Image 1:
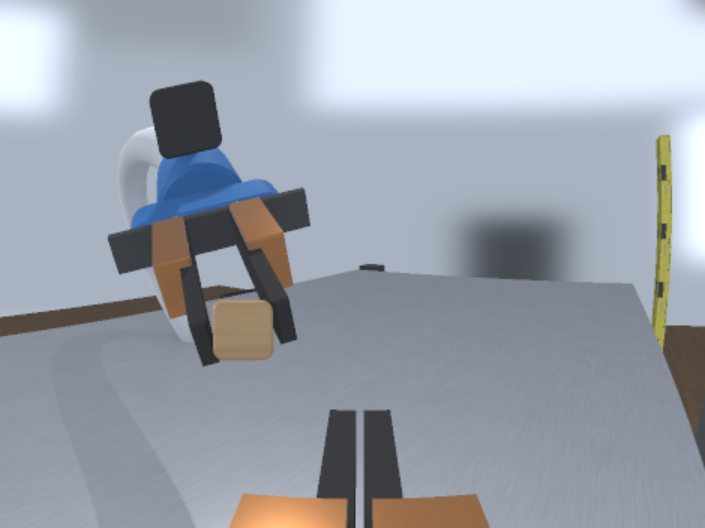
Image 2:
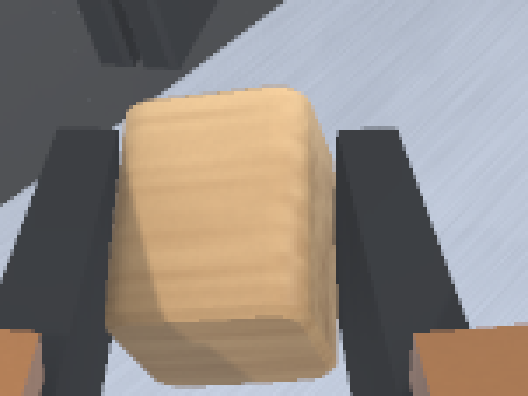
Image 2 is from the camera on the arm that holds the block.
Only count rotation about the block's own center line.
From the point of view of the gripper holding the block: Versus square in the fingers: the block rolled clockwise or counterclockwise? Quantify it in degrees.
counterclockwise, 15.2 degrees
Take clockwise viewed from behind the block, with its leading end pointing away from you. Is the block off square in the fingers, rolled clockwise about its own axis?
no
